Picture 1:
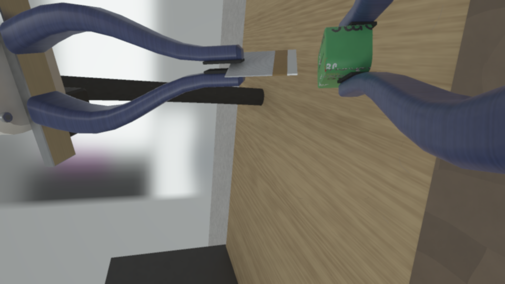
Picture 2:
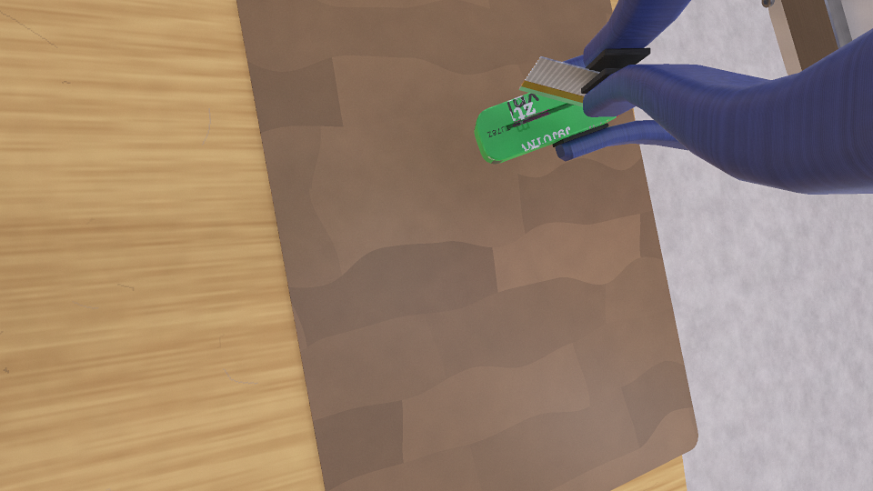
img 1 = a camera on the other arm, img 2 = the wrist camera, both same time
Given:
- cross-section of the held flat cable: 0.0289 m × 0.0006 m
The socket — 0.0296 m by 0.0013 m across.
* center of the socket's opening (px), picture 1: (320, 61)
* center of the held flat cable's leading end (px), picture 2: (566, 101)
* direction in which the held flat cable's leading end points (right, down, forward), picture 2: [0.01, -0.08, 1.00]
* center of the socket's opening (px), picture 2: (550, 111)
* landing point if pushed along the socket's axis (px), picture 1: (321, 59)
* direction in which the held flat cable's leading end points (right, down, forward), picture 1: [0.99, 0.00, -0.14]
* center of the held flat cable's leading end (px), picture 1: (296, 61)
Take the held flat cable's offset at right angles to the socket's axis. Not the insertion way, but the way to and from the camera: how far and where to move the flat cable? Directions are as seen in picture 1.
2.5 mm farther from the camera
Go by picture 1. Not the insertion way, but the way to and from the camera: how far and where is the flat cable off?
2.5 mm too close to the camera
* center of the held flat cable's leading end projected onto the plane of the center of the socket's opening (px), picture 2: (558, 108)
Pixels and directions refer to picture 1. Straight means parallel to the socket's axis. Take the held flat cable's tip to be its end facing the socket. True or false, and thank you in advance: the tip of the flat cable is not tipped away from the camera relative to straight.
False
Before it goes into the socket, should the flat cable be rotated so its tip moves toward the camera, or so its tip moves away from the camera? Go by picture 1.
It should be rotated so its tip moves toward the camera.
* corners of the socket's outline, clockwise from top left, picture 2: (505, 125), (594, 92), (596, 96), (507, 129)
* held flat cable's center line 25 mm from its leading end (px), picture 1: (240, 63)
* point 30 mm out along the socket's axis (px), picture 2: (574, 88)
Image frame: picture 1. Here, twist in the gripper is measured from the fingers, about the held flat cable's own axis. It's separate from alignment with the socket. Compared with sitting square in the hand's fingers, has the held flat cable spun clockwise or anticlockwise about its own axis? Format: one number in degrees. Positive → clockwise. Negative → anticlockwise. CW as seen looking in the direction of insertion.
16
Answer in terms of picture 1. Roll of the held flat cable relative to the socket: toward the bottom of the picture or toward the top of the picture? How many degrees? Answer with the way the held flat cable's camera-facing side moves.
down, 35°
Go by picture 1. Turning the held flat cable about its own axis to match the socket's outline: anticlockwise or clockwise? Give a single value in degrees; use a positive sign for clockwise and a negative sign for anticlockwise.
-35
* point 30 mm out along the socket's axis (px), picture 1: (254, 64)
